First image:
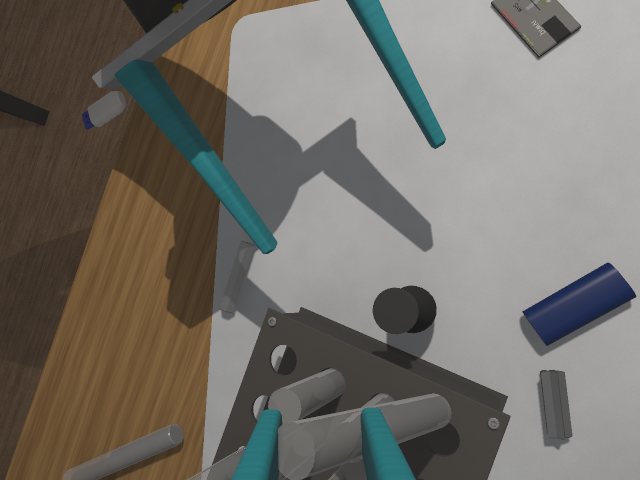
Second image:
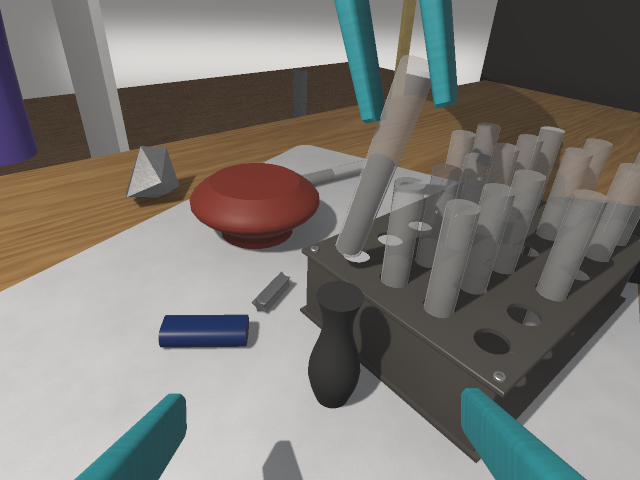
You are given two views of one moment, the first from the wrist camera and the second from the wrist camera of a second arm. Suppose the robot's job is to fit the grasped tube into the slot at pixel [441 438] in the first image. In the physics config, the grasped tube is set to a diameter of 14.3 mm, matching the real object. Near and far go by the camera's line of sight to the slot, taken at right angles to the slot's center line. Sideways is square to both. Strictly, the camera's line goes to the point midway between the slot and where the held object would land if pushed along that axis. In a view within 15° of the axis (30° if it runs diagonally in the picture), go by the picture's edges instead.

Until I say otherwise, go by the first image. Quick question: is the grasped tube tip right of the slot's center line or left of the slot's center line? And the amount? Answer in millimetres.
left, 6.8 mm
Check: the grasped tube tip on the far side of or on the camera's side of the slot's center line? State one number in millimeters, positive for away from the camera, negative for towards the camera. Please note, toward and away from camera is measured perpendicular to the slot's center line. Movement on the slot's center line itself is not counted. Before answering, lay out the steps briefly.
The first image: tip at [436, 410], slot at [441, 438]
The second image: tip at [348, 248], slot at [356, 254]
Let g be the gap along the axis, d the offset away from the first image's camera, and s the offset to the right in the first image
s ≈ -6.8 mm
In the first image it looks -9.4 mm out along the axis: 0.29 g + 0.96 d + 0.05 s = -9.4
In the second image it looks 2.4 mm out along the axis: 0.83 g + 0.38 d + 0.4 s = 2.4
Solving: g = 12.2 mm, d = -13.1 mm
Final answer: -13.1
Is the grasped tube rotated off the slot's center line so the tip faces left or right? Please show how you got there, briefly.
Tip at [436, 410]
50 mm back along its center line: [382, 425]
If it were straight, that would be at [418, 443]
The difference has a component of 41.0 px left
At about 3.09 px/mm, that's 41.0 / 3.09 = 13.3 mm
Its tail end leans asin(13.3 / 50) = 15° that way, so its tip points right
Final answer: right
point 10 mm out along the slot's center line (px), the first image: [439, 444]
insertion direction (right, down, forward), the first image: [0.36, 0.11, 0.93]
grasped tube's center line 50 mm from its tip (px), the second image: [377, 172]
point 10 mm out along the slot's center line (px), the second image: [358, 239]
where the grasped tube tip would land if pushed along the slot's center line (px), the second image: [346, 267]
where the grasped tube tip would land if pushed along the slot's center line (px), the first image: [439, 404]
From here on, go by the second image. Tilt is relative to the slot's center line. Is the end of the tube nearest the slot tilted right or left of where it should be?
left
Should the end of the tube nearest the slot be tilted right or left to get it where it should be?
right
